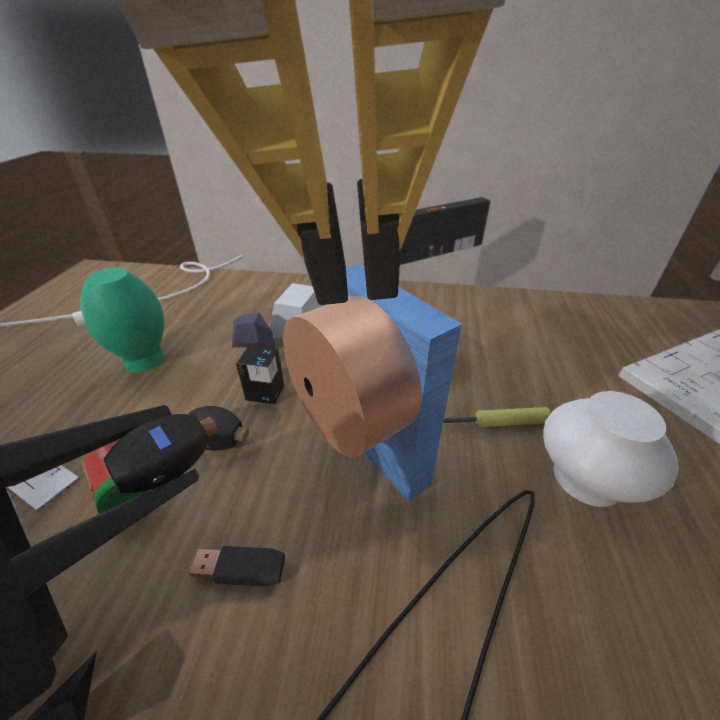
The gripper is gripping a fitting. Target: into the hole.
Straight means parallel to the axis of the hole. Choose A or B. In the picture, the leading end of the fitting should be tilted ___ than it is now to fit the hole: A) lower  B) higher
A

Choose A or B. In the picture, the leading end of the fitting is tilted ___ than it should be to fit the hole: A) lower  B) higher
B

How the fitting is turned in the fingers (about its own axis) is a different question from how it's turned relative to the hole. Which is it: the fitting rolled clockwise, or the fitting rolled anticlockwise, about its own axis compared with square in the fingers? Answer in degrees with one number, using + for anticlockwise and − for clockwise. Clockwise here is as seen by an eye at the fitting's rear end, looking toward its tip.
23.3

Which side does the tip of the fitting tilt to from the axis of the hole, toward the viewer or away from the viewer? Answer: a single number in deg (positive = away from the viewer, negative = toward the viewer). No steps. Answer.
10.2

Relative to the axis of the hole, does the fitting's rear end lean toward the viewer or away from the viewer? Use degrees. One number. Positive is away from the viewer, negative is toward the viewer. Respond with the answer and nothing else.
-10.2

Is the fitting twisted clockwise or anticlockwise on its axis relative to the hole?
Clockwise
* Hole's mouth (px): [308, 387]
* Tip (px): [212, 424]
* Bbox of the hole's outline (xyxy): [304, 377, 312, 396]
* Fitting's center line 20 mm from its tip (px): [167, 447]
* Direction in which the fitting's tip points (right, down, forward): [0.70, -0.37, 0.61]
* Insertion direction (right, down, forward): [0.80, -0.38, 0.46]
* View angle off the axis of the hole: 70.9°
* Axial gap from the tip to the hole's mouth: 46.7 mm
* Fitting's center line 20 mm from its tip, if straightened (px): [166, 446]
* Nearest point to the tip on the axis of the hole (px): [216, 430]
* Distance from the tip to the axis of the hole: 3.3 mm
